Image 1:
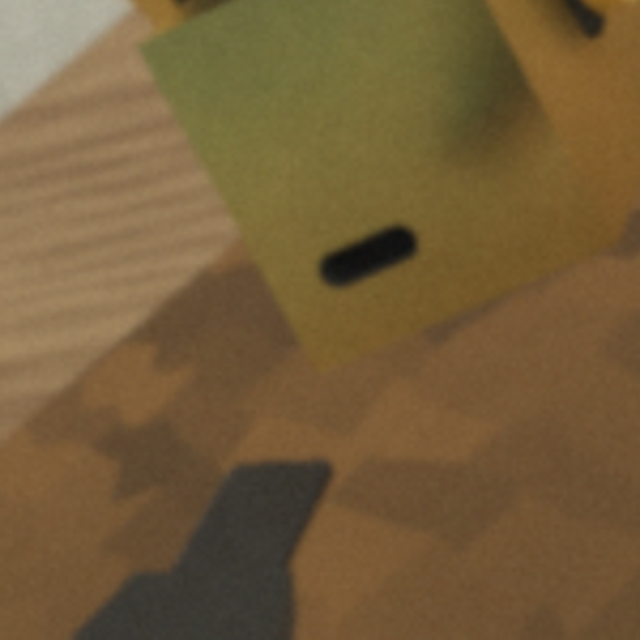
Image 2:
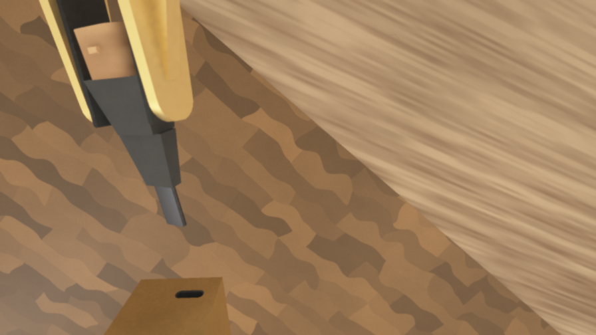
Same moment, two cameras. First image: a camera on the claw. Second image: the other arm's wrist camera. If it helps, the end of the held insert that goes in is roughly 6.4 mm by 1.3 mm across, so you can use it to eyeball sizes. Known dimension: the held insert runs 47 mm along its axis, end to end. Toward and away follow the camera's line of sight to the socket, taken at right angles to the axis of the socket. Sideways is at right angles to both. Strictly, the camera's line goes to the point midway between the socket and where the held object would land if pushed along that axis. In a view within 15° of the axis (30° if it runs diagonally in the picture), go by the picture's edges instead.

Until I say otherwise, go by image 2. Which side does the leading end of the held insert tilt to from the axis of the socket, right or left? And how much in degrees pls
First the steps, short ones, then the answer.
Leading end at x=176, y=224
30 mm back along its center line: x=140, y=111
If it were straight, that would be at x=153, y=109
The difference has a component of 13.3 px left
At about 4.94 px/mm, that's 13.3 / 4.94 = 2.7 mm
Its rear end leans asin(2.7 / 30) = 5° that way, so its leading end points right
=> Right, 5 deg
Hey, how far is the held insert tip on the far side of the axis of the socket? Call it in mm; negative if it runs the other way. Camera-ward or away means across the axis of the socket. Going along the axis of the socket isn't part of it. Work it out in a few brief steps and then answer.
Image 2: leading end at x=176, y=224, socket at x=189, y=294
Image 1: leading end at x=282, y=470, socket at x=368, y=256
Let g be the gap along the axis, d the offset away from image 2's camera, and s the offset to the right in image 2
s ≈ 0.4 mm
In image 2 it looks 17.8 mm out along the axis: 0.75 g + 0.66 d = 17.8
In image 1 it looks 2.5 mm across the axis (right is positive): 1.0 d - 0.09 s = 2.5
Solving: g = 21.5 mm, d = 2.5 mm
=> 2.5
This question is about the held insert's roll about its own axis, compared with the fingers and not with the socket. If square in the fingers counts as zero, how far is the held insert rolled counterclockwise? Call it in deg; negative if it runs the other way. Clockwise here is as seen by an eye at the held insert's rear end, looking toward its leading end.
0
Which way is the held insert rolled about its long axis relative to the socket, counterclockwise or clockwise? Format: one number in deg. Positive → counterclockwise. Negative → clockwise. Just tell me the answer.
-23
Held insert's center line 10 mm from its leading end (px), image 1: x=226, y=574
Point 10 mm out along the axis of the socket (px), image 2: x=183, y=265
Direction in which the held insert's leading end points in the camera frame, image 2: [0.11, 0.92, 0.39]
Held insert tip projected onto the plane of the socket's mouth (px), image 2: x=189, y=287
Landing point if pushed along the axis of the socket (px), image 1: x=393, y=282
